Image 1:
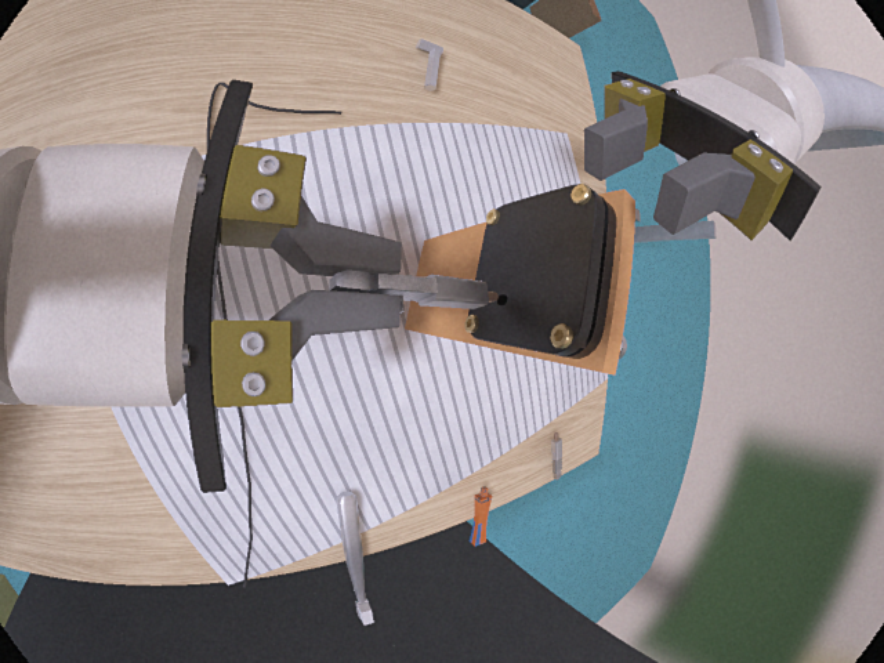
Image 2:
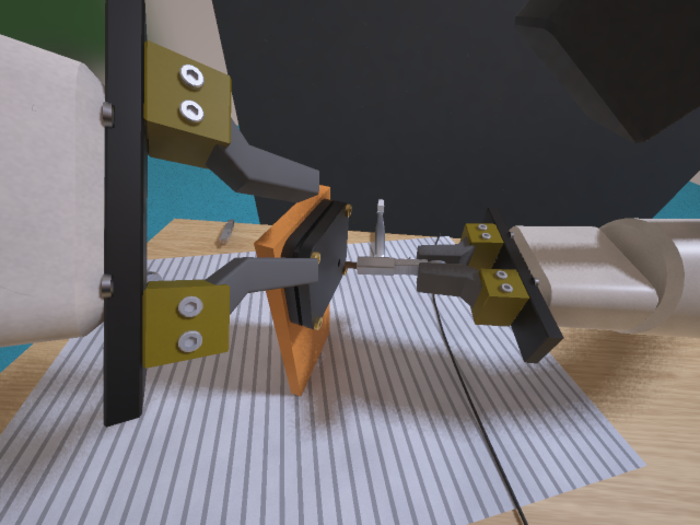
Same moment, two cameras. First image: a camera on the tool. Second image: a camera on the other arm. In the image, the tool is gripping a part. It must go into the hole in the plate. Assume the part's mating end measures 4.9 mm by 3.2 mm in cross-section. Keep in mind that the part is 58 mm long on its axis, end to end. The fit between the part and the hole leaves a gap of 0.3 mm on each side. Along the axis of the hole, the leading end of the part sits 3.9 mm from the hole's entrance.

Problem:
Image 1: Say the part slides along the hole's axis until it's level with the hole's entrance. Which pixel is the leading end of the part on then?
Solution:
(501, 300)

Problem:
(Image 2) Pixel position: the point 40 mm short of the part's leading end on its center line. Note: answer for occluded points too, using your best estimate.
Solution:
(413, 267)

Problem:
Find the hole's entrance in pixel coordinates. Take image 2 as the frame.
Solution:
(339, 263)

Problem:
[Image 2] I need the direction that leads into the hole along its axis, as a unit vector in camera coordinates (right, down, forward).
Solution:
[-0.95, -0.24, 0.19]

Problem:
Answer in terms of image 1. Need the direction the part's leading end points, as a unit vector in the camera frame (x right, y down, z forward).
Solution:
[0.79, 0.00, 0.62]

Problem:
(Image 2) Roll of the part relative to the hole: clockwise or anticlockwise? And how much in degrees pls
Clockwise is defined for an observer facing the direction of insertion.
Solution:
Unclear from this view: probably between 8.0° clockwise and 24.0° anticlockwise. I'd look again from closer, or from another side.

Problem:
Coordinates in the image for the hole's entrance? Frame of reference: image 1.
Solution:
(502, 300)

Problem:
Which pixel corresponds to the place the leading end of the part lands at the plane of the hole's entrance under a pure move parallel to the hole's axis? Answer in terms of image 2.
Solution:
(339, 263)

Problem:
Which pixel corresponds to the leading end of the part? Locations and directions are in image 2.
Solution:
(345, 264)

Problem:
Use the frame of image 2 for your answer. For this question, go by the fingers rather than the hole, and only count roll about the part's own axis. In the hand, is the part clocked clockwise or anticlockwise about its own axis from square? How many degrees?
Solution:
Can't tell exactly from this view: probably between 10.0° clockwise and 21.0° anticlockwise. A closer look or another angle would help.

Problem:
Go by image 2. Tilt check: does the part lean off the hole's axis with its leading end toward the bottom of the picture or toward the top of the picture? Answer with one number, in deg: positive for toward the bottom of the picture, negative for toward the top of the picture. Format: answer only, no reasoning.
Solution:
12.1

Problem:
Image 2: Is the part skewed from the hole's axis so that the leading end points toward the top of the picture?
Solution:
no

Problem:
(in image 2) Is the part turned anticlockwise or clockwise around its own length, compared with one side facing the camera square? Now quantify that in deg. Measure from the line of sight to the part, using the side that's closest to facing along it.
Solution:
Unclear from this view: somewhere between 54.0° clockwise and 9.0° anticlockwise. A closer look or another angle would help.

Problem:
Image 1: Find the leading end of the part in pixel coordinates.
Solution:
(493, 297)

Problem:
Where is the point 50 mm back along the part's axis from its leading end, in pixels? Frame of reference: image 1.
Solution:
(359, 284)

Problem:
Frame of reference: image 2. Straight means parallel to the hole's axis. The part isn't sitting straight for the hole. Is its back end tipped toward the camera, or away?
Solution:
Away

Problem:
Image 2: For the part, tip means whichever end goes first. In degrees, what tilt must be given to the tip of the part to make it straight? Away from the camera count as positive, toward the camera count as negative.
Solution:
+1.8°

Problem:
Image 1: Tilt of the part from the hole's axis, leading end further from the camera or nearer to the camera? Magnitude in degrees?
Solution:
further, 9.4°

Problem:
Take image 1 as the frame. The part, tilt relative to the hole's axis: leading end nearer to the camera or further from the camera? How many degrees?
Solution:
further, 9.4°
